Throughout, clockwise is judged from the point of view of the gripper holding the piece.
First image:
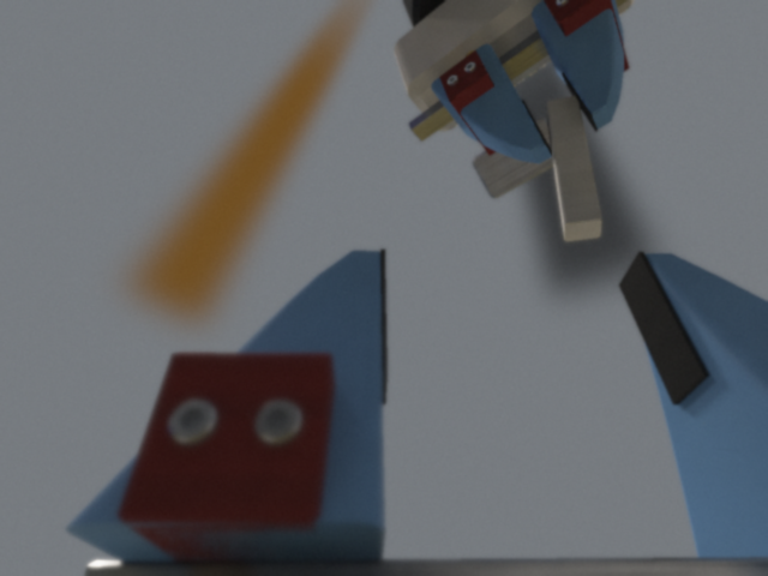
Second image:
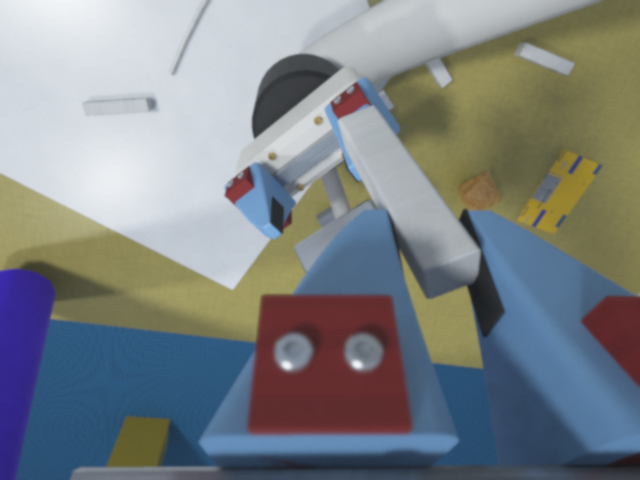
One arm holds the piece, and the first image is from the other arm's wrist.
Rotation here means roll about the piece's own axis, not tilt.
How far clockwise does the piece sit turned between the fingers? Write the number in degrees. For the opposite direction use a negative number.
-16.9
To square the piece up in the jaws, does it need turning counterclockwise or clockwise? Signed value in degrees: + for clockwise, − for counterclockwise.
16.9
